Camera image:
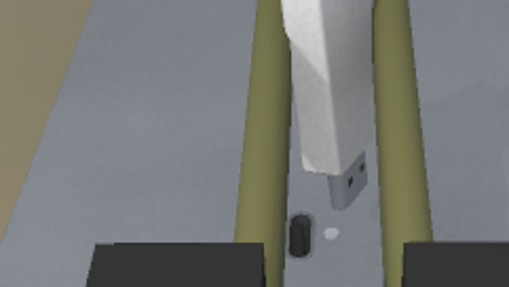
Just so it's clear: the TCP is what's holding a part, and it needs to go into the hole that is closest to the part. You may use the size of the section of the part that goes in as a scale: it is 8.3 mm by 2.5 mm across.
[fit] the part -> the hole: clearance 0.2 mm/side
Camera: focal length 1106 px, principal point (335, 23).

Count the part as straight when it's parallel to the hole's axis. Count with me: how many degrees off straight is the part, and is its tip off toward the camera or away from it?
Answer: 8 degrees, toward the camera.

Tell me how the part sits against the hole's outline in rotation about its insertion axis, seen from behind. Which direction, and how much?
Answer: Clockwise, 25 degrees

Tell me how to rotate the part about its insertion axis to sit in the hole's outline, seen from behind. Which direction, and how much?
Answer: Counterclockwise, 25 degrees

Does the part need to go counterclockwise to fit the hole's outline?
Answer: Yes

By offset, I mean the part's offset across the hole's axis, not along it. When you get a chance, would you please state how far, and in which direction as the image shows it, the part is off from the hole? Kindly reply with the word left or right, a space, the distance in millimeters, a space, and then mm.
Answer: right 7 mm

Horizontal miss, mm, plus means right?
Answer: 7 mm

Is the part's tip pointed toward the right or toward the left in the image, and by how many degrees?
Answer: Toward the right, 3°

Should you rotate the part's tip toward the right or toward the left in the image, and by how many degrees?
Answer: Toward the left, 3°

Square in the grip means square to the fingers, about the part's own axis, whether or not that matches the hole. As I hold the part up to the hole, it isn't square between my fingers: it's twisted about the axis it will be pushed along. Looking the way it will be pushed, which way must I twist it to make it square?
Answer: Counterclockwise

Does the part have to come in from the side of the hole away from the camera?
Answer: Yes

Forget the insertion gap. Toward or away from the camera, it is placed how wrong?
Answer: Too far away from the camera
